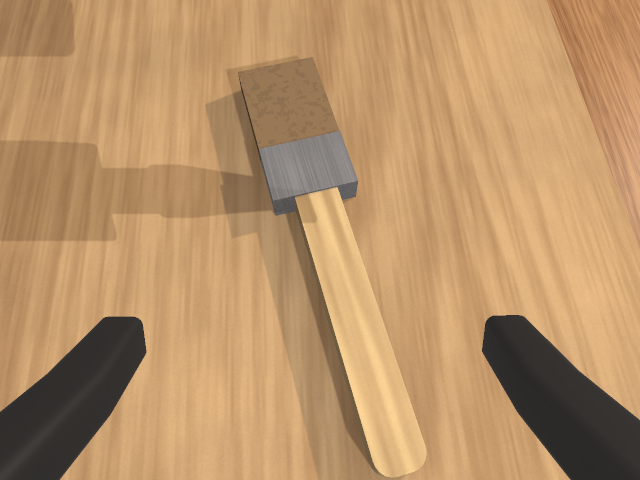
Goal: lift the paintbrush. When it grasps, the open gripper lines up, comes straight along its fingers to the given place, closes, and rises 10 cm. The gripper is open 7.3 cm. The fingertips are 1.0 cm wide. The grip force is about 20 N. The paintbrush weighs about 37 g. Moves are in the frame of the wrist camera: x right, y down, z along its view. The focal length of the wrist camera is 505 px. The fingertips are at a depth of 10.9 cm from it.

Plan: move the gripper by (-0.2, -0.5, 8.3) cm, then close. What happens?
It's held firmly, and lifts cleanly.

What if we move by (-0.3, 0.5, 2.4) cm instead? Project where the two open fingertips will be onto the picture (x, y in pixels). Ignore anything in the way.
(166, 340) and (444, 339)
